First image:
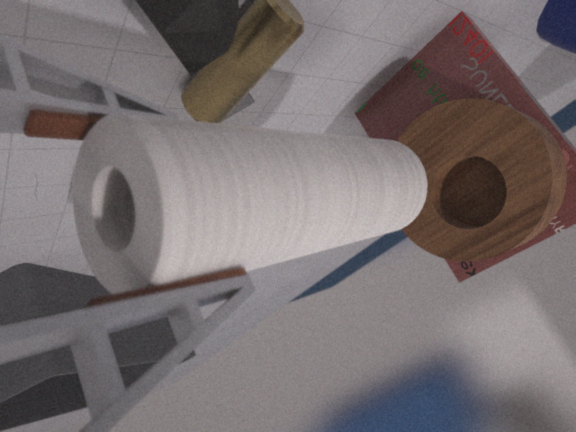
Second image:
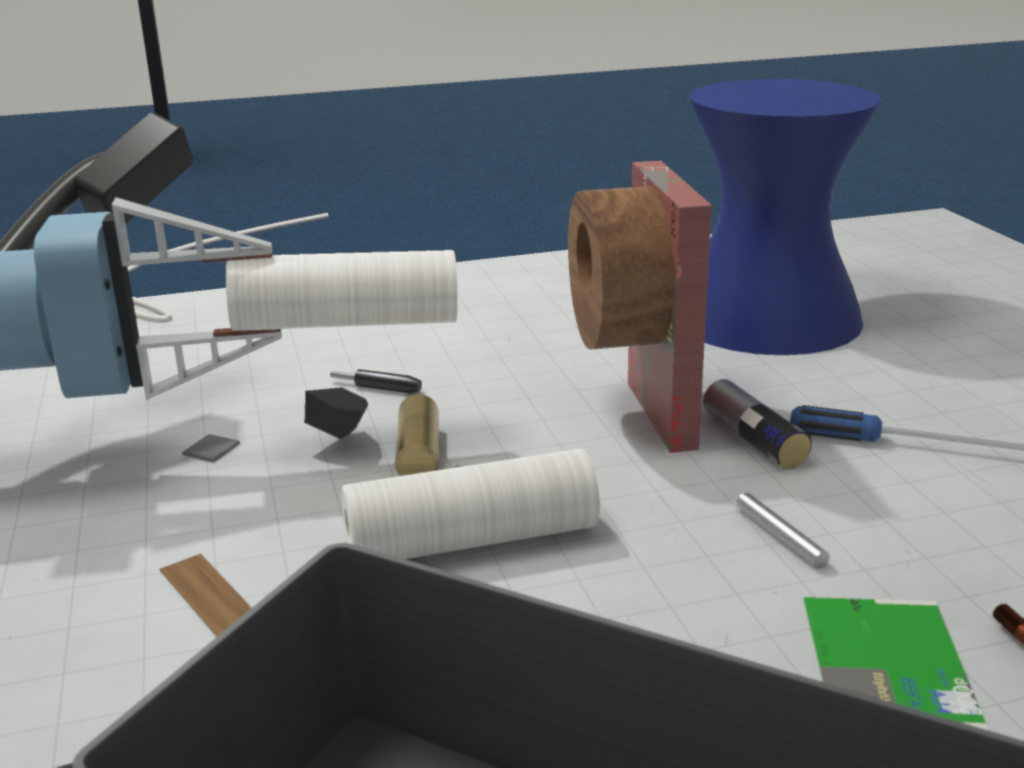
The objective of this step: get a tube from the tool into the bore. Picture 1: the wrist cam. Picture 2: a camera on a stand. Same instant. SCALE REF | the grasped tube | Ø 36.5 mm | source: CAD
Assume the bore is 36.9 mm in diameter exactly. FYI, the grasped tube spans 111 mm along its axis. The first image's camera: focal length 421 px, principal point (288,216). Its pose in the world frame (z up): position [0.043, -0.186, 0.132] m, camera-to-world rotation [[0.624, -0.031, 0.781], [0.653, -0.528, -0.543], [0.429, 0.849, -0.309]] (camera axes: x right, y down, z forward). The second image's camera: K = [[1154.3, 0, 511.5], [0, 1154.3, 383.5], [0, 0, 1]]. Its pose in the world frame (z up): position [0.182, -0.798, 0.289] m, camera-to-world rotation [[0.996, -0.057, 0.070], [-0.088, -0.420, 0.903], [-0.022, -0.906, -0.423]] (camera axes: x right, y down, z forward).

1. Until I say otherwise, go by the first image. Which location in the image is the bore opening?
(466,192)
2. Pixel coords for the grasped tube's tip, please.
(382,186)
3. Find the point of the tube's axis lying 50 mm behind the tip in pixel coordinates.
(304,193)
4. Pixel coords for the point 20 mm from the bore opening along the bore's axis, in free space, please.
(451,193)
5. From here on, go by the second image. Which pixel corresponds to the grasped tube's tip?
(454,286)
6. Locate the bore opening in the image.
(584,257)
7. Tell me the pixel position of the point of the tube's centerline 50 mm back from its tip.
(354,289)
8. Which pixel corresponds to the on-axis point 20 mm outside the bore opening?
(545,260)
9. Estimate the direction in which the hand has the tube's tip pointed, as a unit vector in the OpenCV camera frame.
[0.99, -0.04, 0.14]
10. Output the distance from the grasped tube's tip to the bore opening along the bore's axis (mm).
68.4 mm
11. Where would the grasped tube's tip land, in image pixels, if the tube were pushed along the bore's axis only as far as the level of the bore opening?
(586,276)
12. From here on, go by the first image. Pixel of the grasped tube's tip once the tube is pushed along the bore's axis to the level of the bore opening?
(449,184)
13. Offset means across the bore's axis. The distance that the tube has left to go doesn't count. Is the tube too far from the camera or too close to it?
Too far from the camera, by 8.6 mm.
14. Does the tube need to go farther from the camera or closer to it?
Closer to the camera, by 8.6 mm.
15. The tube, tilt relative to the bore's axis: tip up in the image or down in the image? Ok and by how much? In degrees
up, 1 degree
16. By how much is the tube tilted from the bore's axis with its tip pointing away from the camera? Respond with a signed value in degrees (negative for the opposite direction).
2
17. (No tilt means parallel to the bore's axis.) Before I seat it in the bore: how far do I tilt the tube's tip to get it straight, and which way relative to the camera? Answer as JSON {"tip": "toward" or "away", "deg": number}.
{"tip": "toward", "deg": 2}
